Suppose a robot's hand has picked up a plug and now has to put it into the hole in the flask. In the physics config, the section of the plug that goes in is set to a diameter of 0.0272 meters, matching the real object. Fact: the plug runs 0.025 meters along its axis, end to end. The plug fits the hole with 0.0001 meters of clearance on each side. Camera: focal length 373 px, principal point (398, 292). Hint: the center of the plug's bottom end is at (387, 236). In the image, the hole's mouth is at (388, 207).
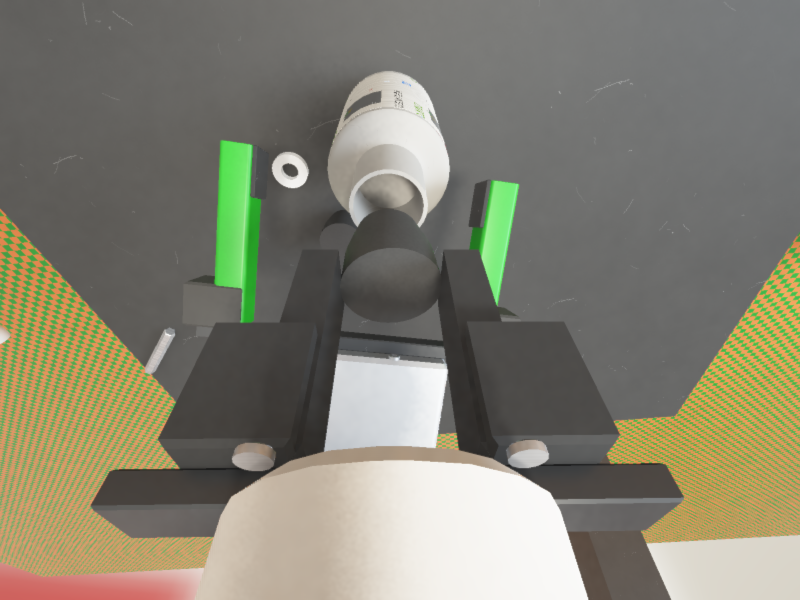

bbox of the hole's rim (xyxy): [353, 173, 423, 237]
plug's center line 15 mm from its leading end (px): (389, 265)
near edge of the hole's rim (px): (388, 173)
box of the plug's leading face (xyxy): [355, 208, 419, 261]
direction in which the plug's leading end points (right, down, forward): [-0.07, -0.69, 0.72]
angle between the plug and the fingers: 4°
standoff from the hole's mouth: 2.57 cm
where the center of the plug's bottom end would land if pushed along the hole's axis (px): (387, 200)

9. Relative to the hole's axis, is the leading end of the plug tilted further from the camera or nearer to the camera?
nearer

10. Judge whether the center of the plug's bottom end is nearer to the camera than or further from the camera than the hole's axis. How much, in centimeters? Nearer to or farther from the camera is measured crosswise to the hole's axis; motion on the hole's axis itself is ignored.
0.31 cm nearer

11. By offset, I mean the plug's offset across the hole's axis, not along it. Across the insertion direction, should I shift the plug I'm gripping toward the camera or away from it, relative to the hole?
I should shift it away from the camera.

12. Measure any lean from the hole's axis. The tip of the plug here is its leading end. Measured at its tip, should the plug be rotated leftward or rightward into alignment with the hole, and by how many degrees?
Rightward, 3°

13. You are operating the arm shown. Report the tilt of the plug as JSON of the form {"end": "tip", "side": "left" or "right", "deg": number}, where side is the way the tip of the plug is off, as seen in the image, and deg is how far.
{"end": "tip", "side": "left", "deg": 3}
